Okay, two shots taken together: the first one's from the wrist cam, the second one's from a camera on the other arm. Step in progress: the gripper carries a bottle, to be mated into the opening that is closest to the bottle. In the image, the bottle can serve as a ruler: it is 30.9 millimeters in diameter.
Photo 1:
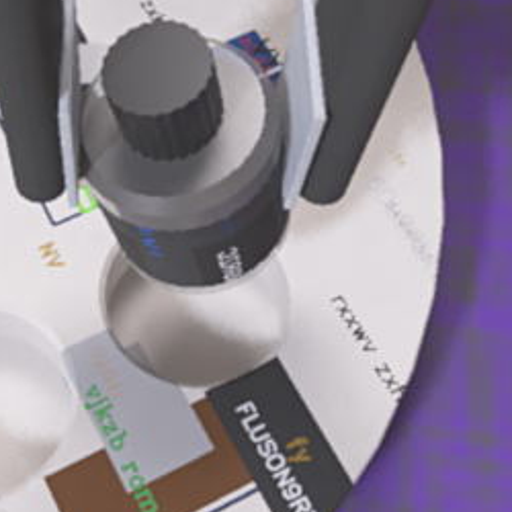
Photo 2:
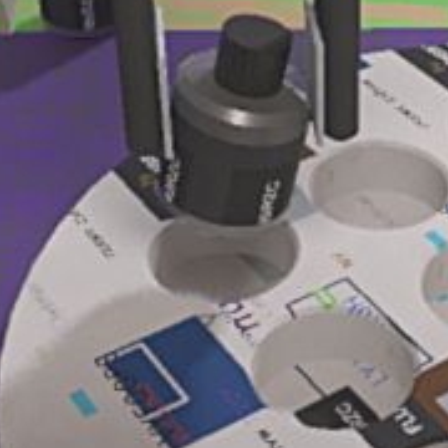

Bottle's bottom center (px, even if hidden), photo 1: (203, 217)
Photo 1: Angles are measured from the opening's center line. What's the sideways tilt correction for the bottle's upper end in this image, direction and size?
Right, 12°
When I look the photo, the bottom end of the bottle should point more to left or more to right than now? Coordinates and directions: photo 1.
left
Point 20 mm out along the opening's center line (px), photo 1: (206, 247)
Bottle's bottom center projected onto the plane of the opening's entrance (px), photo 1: (195, 262)
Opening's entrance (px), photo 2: (221, 249)
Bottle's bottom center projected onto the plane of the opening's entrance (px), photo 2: (224, 266)
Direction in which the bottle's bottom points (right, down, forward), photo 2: [-0.19, 0.83, 0.52]
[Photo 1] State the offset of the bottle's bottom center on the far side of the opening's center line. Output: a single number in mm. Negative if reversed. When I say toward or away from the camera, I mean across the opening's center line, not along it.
6
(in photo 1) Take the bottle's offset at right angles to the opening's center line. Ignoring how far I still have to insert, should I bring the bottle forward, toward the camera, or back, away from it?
I should bring it forward.
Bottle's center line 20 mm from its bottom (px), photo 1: (185, 161)
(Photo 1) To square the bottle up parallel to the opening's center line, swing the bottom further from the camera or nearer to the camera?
Nearer
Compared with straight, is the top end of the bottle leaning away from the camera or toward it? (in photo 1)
Toward
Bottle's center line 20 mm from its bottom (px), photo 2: (236, 130)
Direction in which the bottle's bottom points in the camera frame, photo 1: [0.22, 0.42, 0.88]
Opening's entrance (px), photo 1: (197, 292)
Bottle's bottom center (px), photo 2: (220, 201)
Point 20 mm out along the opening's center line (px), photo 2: (217, 183)
